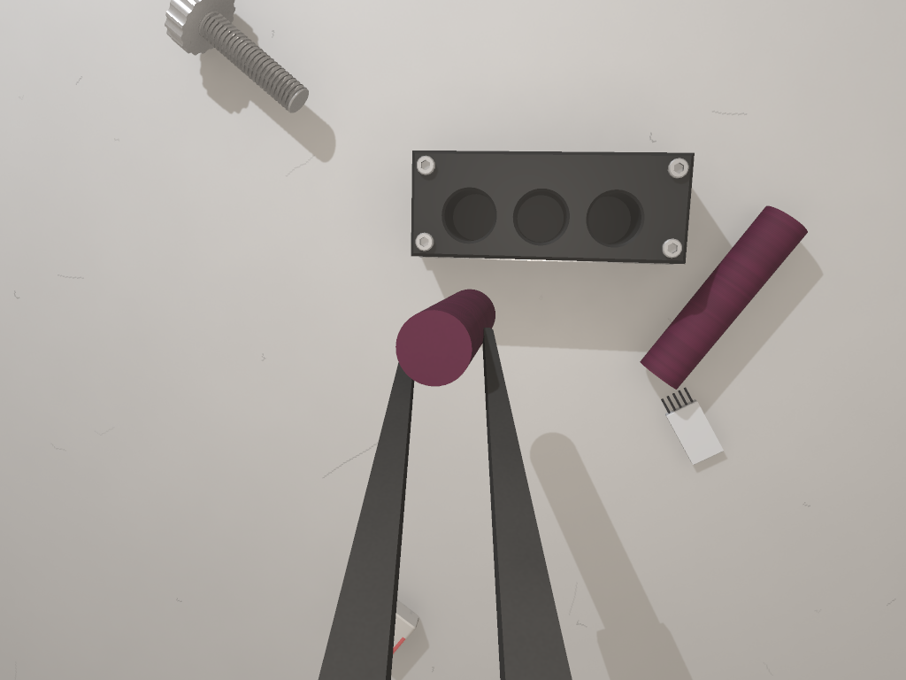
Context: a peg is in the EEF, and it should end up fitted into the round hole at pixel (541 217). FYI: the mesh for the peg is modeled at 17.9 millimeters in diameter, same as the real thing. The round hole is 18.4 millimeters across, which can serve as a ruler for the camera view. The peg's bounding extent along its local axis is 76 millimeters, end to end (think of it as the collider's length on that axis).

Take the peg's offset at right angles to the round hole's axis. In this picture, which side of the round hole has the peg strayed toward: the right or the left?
It has strayed toward the left.
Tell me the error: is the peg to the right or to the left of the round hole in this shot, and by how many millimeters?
To the left, 24 millimeters
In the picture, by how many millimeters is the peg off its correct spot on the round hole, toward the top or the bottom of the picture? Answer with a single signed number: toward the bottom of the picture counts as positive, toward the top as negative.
+34 mm
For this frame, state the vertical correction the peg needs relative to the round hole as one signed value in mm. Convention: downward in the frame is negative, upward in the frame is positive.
+34 mm
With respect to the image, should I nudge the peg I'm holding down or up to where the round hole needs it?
up
